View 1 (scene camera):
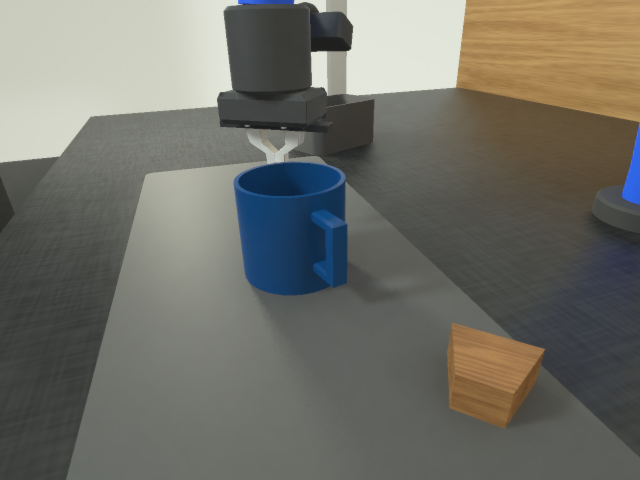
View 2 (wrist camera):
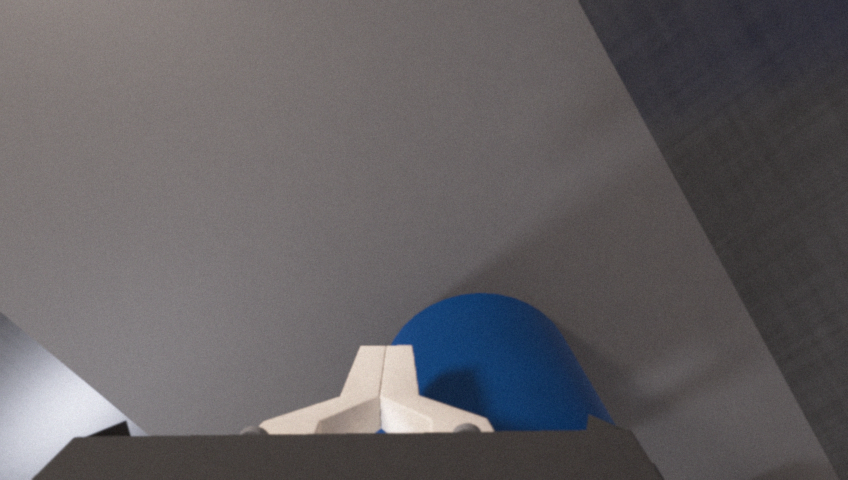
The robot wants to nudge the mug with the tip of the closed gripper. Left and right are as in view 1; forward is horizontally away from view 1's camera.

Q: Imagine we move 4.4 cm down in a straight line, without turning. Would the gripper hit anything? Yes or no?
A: Yes
